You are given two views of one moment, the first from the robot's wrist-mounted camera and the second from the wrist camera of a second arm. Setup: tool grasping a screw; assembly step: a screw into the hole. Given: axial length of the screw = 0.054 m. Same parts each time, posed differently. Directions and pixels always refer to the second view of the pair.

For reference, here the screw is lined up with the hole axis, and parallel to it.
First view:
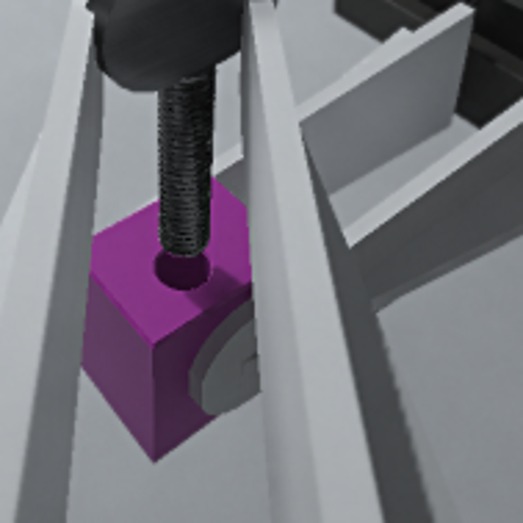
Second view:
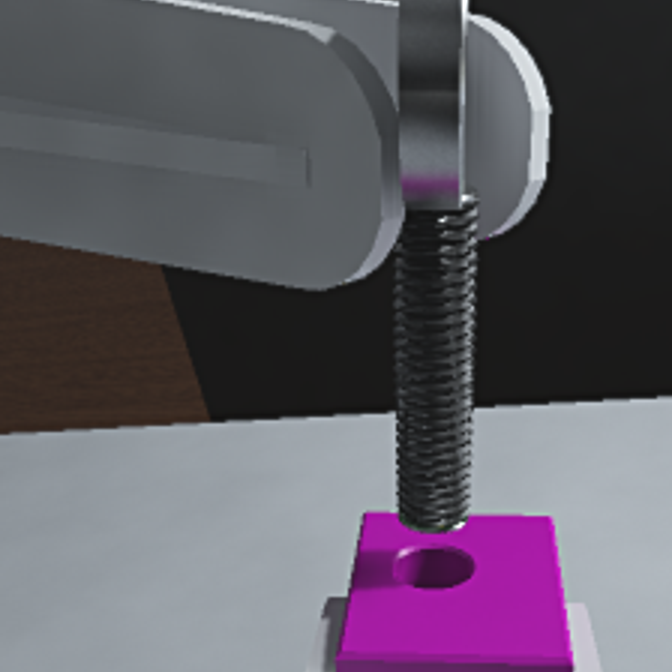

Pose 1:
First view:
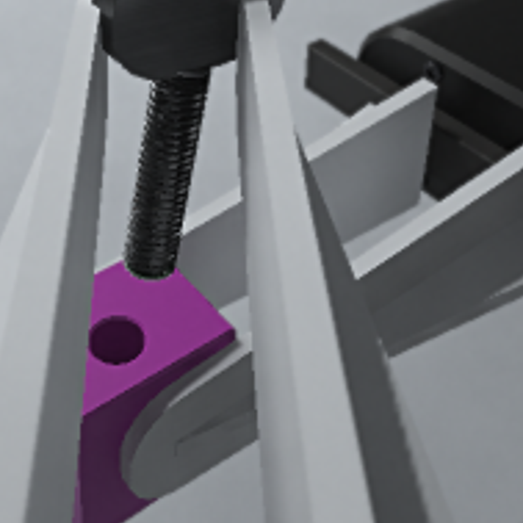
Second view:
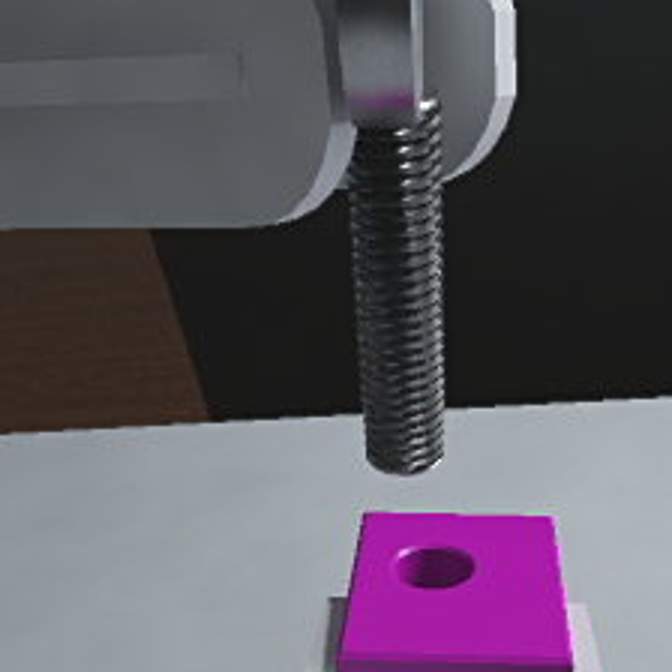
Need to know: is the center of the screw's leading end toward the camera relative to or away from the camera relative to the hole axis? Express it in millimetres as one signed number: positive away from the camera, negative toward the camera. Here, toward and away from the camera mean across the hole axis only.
-3.9
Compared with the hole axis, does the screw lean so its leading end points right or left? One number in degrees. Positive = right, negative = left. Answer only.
1

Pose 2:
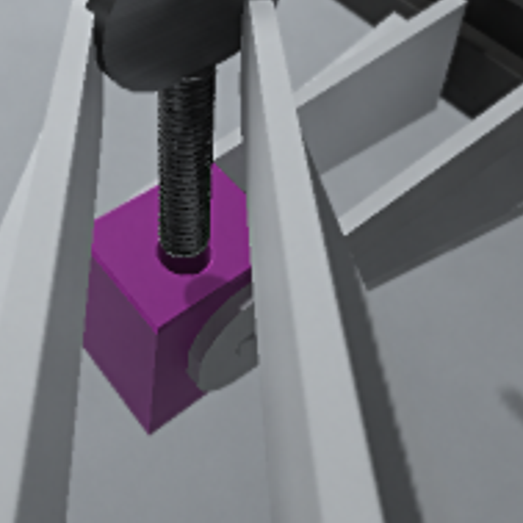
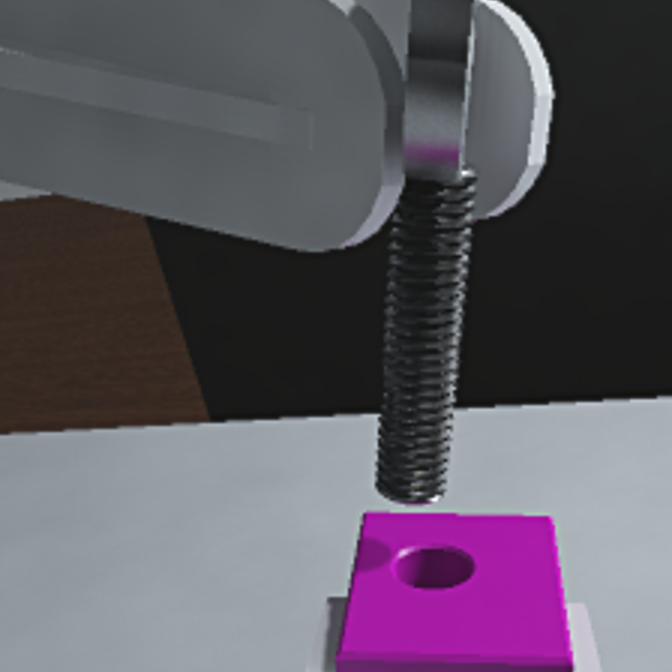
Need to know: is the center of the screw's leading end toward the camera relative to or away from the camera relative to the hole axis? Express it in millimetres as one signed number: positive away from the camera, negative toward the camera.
3.1
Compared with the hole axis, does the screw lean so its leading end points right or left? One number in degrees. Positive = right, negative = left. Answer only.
-4

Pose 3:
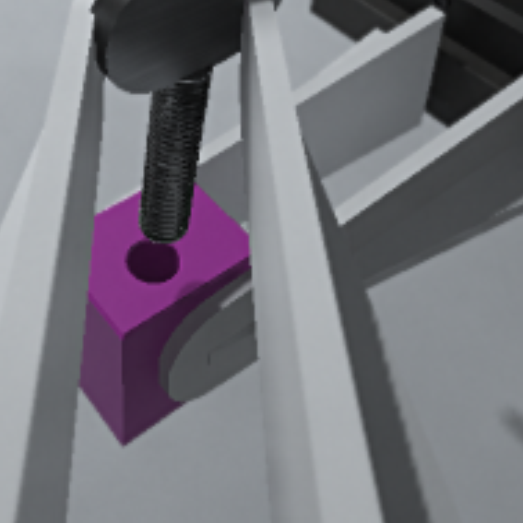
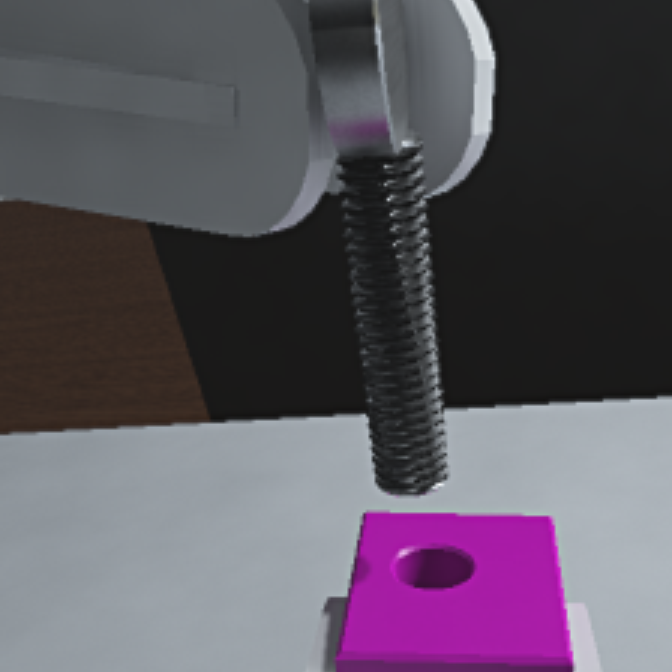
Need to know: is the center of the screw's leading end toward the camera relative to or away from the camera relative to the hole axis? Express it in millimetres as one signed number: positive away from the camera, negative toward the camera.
0.2
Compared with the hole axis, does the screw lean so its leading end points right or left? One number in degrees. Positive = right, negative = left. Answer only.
5
